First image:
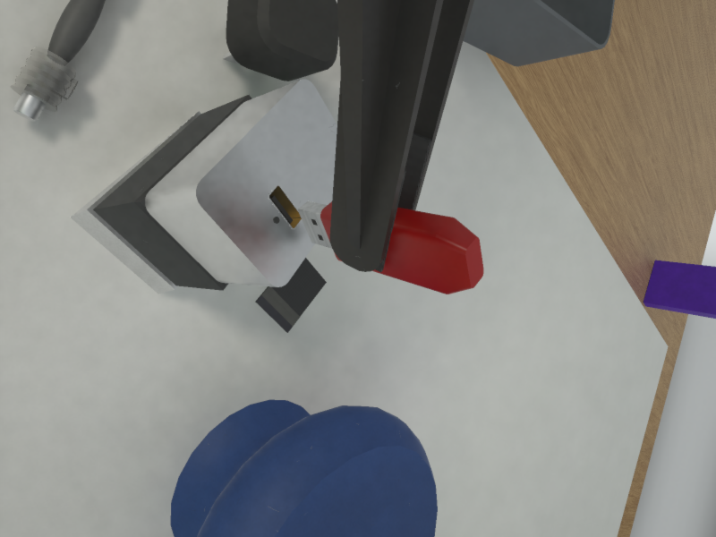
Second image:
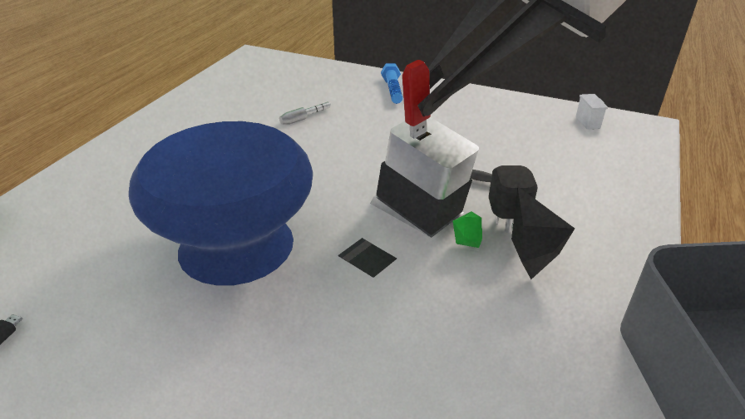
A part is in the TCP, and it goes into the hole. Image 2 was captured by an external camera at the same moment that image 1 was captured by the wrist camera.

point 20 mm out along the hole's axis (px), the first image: (335, 202)
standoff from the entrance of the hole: 5 mm
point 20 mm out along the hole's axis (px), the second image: (428, 111)

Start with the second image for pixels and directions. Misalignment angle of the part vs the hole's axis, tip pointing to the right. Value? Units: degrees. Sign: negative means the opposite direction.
12.0

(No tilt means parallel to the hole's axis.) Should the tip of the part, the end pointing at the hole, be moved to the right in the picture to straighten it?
No

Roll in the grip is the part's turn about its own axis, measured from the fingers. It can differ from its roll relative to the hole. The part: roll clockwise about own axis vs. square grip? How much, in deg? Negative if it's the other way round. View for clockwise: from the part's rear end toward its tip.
-0.6
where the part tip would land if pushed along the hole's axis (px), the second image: (417, 139)
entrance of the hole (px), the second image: (422, 135)
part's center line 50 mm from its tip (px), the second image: (415, 69)
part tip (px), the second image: (418, 134)
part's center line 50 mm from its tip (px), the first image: (460, 259)

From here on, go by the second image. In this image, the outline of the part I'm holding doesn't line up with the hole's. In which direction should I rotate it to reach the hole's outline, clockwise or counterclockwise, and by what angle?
Counterclockwise, 9.0°.
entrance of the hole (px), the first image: (286, 207)

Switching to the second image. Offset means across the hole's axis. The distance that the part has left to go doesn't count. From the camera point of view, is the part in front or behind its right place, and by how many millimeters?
In front, 6 mm
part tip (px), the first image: (309, 222)

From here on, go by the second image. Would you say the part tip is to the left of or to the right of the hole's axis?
left

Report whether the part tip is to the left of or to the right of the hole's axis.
left
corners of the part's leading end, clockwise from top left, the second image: (409, 136), (422, 129), (427, 131), (414, 139)
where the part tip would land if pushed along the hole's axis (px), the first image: (299, 222)

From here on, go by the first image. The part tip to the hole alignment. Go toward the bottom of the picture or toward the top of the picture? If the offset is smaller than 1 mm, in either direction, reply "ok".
up

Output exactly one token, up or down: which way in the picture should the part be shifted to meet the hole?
up

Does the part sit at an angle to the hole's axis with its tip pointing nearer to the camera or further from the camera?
further

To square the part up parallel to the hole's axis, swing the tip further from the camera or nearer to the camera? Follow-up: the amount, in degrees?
nearer, 2.4 degrees
